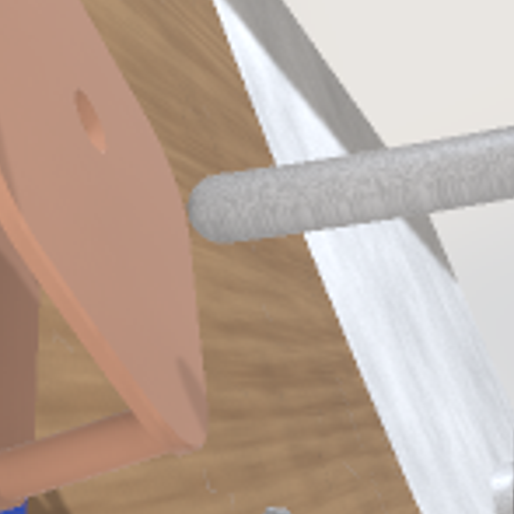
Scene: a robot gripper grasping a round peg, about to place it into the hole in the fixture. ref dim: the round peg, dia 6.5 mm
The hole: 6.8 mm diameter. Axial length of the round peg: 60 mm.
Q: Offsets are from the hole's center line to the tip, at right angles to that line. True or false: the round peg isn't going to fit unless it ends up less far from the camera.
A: False

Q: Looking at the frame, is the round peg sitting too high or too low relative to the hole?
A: Too low

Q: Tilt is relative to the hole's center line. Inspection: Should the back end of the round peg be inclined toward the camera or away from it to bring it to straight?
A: The back end should be inclined 8° away from the camera.

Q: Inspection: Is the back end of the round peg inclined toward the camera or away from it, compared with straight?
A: The back end is inclined 8° toward the camera.

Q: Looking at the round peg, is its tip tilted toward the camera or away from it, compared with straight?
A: away

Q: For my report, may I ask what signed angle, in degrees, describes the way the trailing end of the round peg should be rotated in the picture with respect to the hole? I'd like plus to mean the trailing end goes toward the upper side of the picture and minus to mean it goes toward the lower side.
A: +13°
